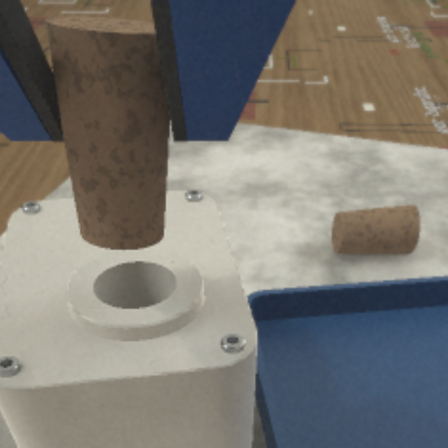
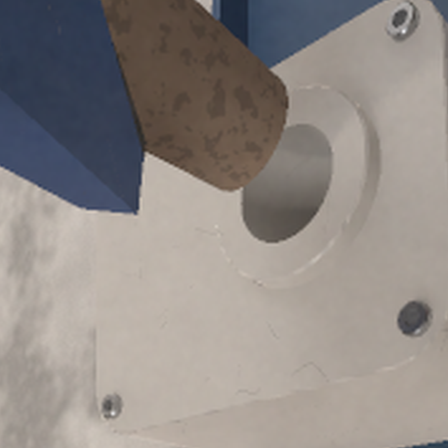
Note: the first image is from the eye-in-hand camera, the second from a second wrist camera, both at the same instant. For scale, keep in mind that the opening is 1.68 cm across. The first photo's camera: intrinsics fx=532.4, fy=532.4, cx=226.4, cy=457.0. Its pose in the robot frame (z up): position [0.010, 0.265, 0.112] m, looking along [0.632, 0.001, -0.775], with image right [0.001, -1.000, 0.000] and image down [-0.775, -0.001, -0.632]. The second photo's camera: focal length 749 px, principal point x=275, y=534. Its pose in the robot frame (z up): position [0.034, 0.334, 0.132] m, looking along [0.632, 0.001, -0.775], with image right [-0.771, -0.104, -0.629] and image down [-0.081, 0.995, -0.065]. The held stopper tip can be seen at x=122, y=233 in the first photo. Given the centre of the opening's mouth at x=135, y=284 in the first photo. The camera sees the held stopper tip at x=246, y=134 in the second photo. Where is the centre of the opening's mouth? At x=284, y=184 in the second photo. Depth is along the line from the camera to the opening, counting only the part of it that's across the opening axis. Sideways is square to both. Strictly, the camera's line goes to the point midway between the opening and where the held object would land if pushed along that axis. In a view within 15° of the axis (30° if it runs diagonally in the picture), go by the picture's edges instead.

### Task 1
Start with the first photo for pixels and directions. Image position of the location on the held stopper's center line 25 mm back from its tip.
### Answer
x=112, y=59
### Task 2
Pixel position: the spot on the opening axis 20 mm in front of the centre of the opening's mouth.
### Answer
x=119, y=181
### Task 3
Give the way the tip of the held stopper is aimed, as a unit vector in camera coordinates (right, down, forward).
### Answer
[-0.07, 0.72, 0.69]
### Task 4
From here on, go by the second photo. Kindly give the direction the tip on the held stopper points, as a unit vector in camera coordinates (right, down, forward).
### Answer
[0.71, 0.15, 0.69]
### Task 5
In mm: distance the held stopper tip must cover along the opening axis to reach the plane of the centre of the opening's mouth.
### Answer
12.8 mm
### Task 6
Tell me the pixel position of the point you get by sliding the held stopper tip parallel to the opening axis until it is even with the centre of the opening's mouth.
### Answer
x=307, y=178
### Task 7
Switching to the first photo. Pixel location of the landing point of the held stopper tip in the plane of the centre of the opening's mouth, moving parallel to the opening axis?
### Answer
x=132, y=295
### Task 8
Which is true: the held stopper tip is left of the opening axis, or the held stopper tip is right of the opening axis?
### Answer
left
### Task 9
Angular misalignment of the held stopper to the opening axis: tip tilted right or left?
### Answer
left
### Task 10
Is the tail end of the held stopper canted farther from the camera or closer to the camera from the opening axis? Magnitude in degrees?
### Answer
farther, 6°
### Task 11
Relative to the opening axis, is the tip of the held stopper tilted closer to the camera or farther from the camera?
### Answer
closer
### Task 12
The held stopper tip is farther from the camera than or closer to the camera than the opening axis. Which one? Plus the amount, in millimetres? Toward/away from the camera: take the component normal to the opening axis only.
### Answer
closer, 4.0 mm
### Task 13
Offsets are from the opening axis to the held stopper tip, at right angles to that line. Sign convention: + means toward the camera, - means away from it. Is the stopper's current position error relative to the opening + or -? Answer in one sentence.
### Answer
The error is +.
